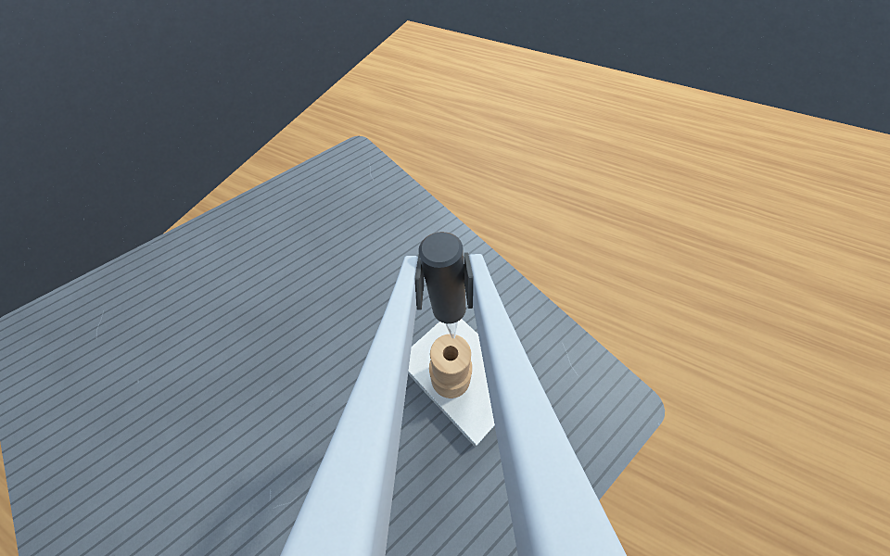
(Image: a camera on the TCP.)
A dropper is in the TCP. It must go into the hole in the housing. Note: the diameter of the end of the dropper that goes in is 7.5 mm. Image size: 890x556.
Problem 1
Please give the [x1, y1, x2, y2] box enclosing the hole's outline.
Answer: [442, 345, 458, 360]
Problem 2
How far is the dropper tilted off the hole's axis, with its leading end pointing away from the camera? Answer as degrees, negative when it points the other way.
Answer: -2
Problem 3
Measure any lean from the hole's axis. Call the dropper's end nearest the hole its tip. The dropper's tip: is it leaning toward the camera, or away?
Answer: toward
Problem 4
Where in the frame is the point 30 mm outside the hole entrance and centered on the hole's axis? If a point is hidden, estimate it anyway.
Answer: (450, 332)
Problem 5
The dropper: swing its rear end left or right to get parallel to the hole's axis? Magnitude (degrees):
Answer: Right, 3°
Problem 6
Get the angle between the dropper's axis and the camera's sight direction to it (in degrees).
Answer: 22°
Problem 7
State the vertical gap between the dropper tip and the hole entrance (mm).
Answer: 40.6 mm
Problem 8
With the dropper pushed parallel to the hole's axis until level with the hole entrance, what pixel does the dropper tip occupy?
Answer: (453, 364)
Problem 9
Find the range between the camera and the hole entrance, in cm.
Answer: 18.8 cm
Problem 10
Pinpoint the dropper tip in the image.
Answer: (453, 337)
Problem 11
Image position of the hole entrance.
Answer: (450, 353)
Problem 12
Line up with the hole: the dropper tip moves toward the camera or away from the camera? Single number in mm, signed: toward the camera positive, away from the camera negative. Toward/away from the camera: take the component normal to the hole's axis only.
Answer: -6.1
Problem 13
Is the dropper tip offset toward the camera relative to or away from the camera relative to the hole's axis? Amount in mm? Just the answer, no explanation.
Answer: Toward, 6.1 mm
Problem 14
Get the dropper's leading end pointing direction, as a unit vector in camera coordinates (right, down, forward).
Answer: [0.08, 0.53, 0.85]
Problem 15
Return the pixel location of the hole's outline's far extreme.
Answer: (450, 345)
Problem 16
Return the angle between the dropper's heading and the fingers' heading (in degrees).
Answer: 57°
